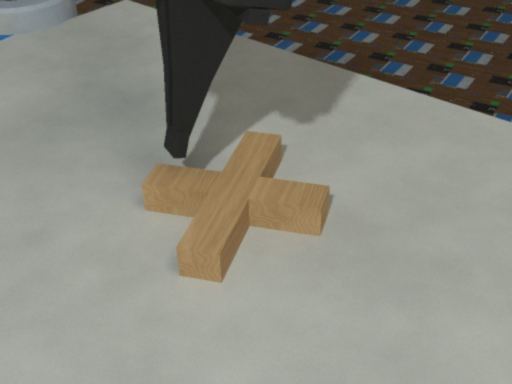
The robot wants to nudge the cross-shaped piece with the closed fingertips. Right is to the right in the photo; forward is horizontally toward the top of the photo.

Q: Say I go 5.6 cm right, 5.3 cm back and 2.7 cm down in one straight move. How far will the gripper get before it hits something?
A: About 2.4 cm
